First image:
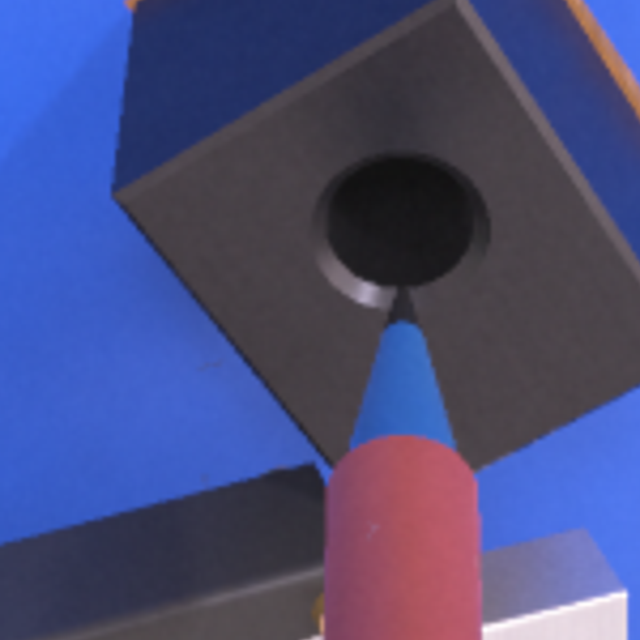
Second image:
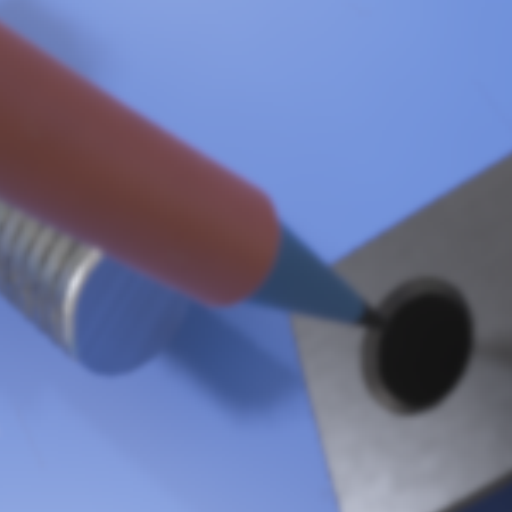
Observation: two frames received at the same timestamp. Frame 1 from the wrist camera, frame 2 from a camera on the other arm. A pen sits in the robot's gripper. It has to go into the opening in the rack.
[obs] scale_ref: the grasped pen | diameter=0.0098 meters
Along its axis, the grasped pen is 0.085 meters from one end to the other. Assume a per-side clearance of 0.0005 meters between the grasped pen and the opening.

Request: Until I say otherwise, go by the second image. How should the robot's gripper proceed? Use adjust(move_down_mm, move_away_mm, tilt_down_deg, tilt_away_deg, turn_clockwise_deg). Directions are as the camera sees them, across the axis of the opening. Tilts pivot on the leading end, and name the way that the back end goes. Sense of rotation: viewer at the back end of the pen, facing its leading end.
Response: adjust(0.3, 1.0, 0, 3, 0)
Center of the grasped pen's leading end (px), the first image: (402, 292)
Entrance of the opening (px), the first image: (400, 232)
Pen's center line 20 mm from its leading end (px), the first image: (402, 471)
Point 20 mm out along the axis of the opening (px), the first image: (406, 389)
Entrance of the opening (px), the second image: (416, 345)
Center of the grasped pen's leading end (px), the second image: (384, 325)
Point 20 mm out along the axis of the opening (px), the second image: (280, 275)
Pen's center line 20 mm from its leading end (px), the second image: (248, 254)
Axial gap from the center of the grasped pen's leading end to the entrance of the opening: 6.4 mm
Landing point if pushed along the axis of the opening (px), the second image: (425, 346)
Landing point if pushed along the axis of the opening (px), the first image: (400, 245)
